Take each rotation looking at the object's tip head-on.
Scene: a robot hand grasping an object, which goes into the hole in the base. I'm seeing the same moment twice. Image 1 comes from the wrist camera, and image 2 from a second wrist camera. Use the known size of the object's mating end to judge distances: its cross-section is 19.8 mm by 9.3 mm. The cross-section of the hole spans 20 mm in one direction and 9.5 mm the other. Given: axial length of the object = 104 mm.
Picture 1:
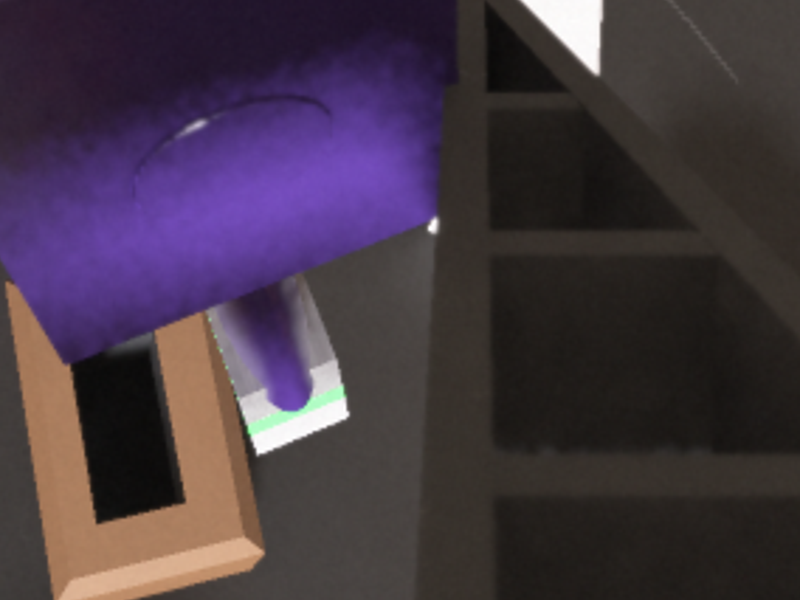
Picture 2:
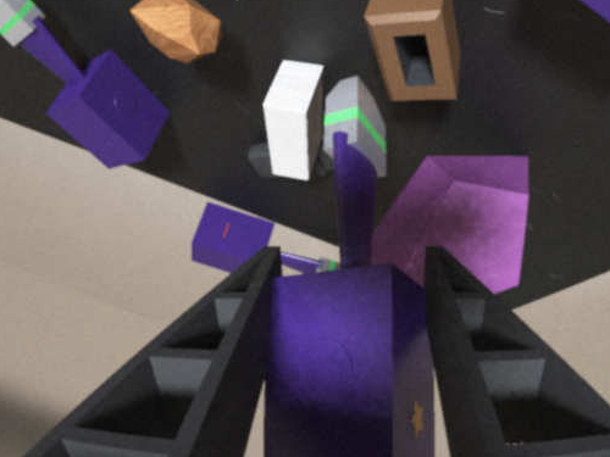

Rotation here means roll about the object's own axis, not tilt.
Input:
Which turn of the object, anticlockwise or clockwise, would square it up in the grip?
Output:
Anticlockwise
